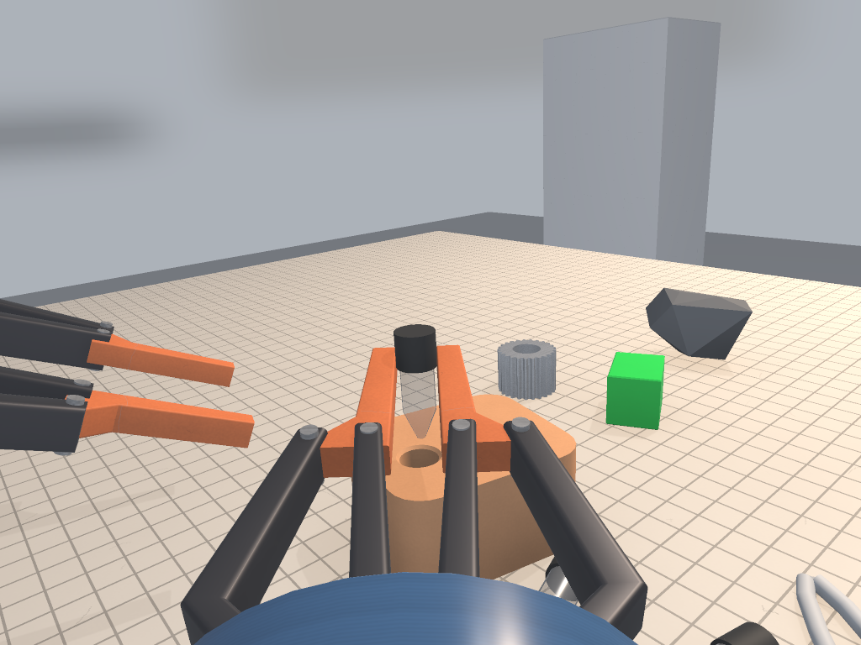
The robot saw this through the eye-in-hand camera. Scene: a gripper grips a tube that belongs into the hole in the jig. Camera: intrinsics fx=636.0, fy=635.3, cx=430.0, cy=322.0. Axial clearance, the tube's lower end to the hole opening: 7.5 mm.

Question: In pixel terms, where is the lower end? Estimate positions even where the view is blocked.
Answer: (421, 436)
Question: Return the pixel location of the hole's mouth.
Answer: (419, 455)
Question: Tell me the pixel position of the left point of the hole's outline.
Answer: (399, 457)
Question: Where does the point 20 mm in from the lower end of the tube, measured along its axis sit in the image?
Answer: (417, 381)
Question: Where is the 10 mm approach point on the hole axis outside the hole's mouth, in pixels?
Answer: (417, 429)
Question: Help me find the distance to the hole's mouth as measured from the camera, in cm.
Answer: 22.0 cm
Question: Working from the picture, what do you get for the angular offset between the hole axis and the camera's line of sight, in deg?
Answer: 61.0
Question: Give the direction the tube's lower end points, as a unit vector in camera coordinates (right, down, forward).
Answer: [0.05, 0.95, 0.30]
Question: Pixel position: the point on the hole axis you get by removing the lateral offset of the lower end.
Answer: (417, 436)
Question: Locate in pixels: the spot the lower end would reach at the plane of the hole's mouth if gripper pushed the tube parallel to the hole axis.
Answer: (422, 456)
